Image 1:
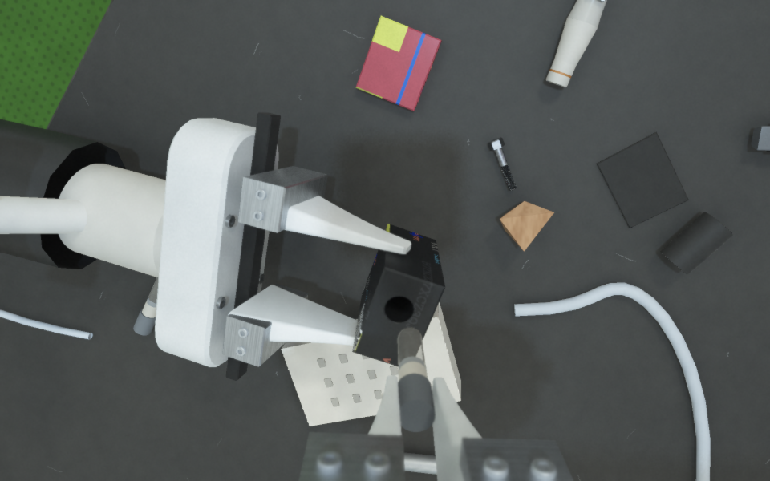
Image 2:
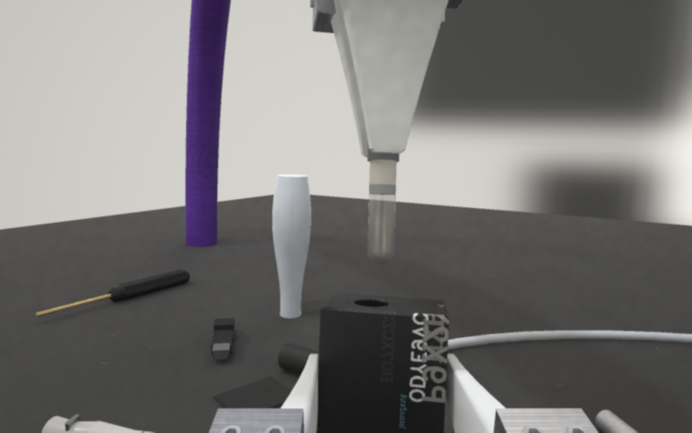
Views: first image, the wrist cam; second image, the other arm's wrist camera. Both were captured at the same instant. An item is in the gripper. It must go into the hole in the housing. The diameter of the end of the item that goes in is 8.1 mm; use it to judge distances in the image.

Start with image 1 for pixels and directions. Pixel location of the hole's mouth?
x=399, y=310

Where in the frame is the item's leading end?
x=409, y=334

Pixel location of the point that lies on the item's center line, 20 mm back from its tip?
x=412, y=366

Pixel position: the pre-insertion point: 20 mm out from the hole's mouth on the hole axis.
x=399, y=338

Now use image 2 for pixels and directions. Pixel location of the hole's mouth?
x=371, y=302

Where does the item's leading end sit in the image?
x=380, y=263

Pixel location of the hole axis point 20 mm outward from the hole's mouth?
x=374, y=236

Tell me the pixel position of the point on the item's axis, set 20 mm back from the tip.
x=382, y=198

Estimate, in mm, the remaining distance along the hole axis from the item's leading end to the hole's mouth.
11.3 mm

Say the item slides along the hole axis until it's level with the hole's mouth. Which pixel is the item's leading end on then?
x=379, y=300

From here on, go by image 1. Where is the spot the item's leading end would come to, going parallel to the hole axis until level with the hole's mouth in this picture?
x=408, y=318

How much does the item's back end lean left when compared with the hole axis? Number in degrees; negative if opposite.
-1

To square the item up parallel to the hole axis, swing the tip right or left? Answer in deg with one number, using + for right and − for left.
1

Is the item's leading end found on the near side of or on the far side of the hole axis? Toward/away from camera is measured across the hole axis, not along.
far side

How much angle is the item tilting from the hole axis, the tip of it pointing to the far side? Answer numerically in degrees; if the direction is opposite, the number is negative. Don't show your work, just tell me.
0

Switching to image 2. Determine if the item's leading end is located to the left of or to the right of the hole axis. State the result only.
right

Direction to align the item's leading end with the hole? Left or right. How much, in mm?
2.2 mm left
